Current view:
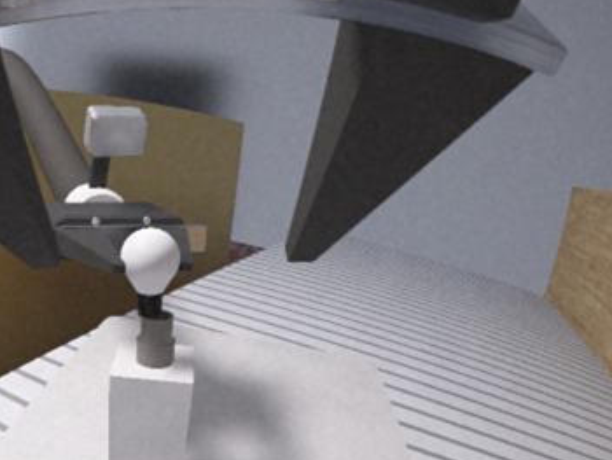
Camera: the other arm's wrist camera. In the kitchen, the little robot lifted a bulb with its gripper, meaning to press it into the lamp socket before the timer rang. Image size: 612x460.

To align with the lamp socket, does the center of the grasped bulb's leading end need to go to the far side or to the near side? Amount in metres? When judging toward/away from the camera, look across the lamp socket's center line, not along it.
Hard to tell from this view: probably between 0.004 m to the near side and 0.008 m to the far side. A closer look or another angle would help.
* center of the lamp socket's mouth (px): [157, 314]
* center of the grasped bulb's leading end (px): [149, 314]
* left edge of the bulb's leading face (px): [137, 314]
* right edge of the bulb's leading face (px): [162, 314]
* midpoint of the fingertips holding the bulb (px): [154, 267]
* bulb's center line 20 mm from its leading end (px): [150, 279]
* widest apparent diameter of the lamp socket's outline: 27 px
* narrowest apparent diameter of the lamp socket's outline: 10 px
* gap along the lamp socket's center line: 0.002 m
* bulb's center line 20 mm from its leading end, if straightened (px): [152, 279]
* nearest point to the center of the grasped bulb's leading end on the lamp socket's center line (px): [158, 311]
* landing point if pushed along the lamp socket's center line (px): [149, 317]
